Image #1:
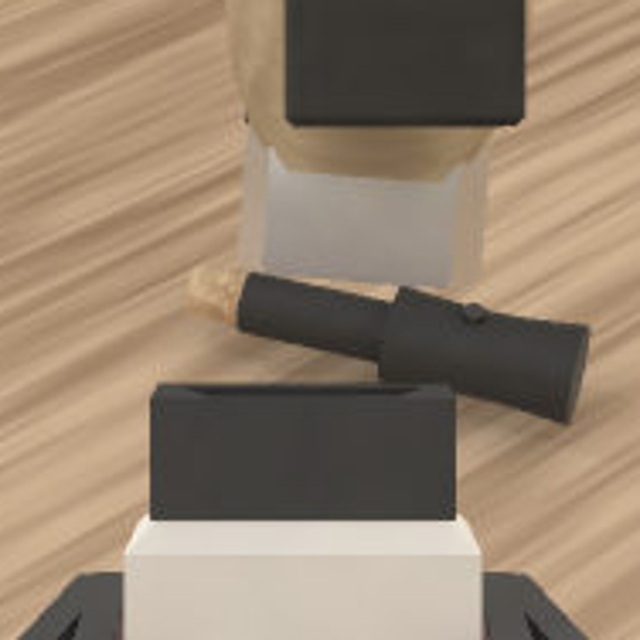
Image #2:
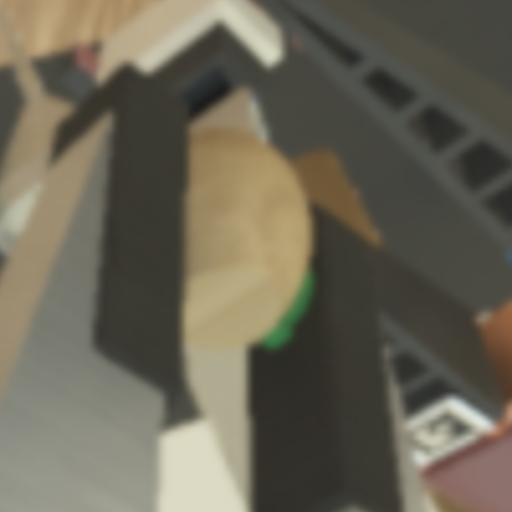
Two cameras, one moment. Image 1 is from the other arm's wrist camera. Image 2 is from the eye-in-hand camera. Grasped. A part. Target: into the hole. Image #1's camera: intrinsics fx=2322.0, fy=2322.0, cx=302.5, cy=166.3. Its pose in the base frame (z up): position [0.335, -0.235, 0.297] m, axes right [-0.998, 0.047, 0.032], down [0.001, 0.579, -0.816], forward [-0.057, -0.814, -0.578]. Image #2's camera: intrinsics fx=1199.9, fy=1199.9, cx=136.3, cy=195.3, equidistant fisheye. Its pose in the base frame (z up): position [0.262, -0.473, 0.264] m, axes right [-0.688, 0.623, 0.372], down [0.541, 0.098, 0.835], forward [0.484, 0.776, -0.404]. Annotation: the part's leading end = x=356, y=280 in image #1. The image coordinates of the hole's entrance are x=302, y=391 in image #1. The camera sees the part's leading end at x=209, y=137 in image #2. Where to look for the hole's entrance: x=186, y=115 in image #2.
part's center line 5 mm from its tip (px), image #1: x=362, y=204
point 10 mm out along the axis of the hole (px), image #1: x=302, y=240
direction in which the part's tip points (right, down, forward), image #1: [-0.08, 1.00, 0.00]
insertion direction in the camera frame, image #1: [0.00, 1.00, 0.01]
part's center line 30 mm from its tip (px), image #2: x=224, y=296
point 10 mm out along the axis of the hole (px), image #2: x=185, y=163
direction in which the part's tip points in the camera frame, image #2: [0.00, -0.58, 0.81]
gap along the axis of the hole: 7 mm
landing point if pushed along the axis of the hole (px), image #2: x=209, y=102
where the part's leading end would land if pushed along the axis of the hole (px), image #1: x=356, y=391
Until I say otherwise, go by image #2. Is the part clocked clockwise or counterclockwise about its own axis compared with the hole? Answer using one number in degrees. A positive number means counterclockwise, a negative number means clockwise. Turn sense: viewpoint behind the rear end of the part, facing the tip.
-3
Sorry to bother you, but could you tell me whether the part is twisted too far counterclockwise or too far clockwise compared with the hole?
Clockwise
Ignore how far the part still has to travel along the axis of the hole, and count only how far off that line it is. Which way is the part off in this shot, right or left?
It's off to the right.
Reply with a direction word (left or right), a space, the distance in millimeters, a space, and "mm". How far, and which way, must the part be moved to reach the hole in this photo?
left 3 mm
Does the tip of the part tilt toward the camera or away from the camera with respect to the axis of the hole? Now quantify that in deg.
away, 4 degrees
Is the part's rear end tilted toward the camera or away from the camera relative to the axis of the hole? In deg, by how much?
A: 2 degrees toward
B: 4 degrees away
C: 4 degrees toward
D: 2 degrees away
C
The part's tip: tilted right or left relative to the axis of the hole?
left
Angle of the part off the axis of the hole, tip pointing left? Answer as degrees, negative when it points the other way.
3
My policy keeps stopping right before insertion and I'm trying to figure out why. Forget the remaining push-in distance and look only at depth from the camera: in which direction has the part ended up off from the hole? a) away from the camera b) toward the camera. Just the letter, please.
b
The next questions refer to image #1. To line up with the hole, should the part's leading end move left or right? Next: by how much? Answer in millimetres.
left, 4 mm
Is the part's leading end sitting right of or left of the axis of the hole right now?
right
